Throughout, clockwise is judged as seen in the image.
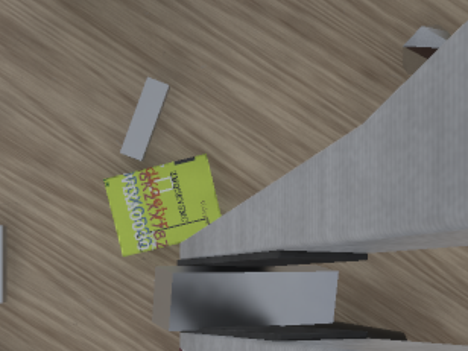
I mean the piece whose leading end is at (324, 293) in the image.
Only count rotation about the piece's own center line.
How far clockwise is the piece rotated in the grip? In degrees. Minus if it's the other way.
11

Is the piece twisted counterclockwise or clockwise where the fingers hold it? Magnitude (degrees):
clockwise, 11°
